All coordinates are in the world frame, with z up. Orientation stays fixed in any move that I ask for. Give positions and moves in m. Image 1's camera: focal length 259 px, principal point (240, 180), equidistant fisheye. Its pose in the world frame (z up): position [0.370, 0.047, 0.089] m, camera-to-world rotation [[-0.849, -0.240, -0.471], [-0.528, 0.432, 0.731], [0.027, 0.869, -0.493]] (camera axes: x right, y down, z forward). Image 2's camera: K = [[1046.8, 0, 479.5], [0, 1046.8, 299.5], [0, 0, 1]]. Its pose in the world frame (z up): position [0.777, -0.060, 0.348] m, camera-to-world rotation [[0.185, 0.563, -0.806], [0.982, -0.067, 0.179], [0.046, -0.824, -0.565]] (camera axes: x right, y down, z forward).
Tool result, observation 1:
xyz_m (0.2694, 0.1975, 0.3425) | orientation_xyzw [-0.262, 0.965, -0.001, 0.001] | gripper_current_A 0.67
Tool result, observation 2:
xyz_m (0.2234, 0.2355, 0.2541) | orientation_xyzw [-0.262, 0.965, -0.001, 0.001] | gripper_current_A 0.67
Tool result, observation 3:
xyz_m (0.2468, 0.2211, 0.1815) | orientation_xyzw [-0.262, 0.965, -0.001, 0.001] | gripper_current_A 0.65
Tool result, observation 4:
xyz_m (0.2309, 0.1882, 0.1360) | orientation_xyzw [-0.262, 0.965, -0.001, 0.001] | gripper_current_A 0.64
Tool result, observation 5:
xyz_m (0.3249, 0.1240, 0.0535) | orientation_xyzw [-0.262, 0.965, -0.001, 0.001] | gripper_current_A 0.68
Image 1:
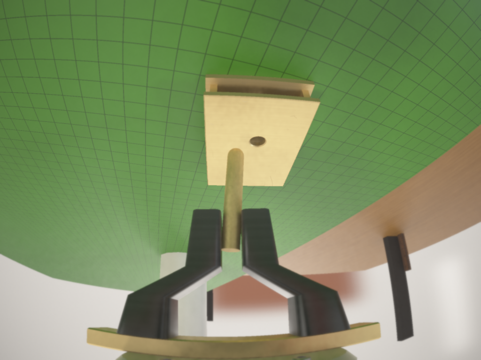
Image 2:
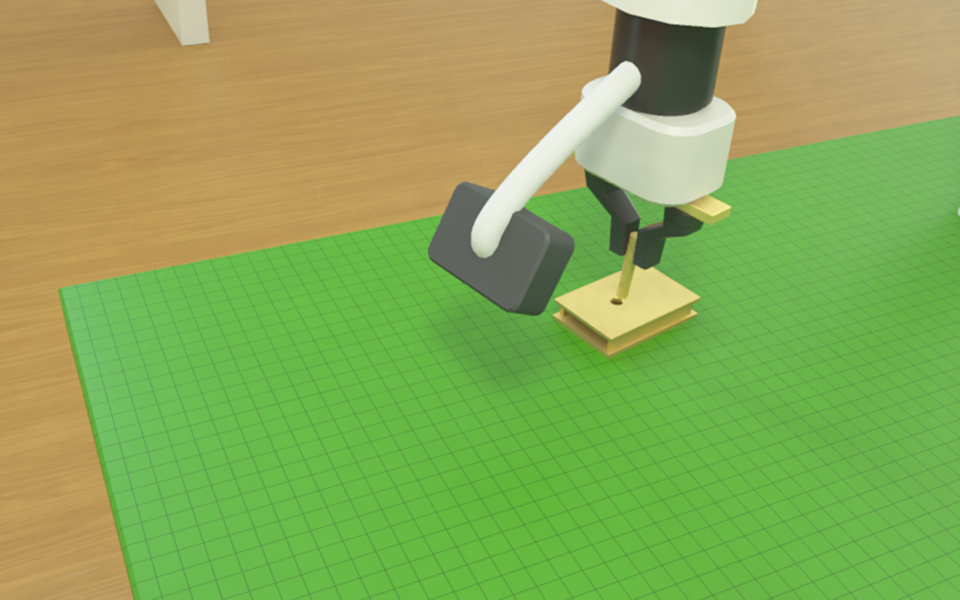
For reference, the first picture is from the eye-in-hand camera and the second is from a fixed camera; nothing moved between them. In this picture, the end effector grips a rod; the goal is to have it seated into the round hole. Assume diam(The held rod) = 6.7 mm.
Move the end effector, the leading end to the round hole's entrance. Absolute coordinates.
(0.3110, 0.1271, 0.0420)

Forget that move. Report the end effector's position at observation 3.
(0.2468, 0.2211, 0.1815)

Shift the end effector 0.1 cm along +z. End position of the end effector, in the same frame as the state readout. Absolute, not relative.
(0.3249, 0.1240, 0.0545)
